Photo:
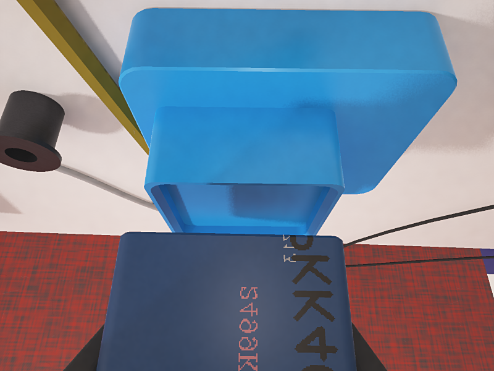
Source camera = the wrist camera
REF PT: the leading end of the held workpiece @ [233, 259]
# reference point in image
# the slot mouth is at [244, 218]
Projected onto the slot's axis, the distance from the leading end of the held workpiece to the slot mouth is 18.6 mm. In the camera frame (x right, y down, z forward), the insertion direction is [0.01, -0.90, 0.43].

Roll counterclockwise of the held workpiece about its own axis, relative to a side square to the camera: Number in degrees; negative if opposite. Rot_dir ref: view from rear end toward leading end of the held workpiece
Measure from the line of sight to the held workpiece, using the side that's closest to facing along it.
1
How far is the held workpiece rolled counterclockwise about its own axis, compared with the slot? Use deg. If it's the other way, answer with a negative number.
-1
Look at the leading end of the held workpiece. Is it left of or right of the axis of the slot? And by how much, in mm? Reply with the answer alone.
Left, 3 mm
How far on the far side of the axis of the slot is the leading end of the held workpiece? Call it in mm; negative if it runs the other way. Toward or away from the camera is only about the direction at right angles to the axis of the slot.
-17
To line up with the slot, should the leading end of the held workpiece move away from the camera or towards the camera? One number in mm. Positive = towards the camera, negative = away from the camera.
-17
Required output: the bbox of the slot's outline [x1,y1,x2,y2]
[154, 187, 333, 240]
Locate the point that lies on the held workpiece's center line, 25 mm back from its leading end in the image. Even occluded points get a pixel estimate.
[230, 355]
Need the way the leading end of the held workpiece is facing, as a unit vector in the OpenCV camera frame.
[0.02, -0.90, 0.43]
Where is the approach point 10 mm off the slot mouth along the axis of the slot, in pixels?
[243, 246]
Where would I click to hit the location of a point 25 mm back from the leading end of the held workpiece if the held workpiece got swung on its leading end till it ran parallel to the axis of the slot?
[231, 355]
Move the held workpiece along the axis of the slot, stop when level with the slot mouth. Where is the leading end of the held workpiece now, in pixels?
[235, 200]
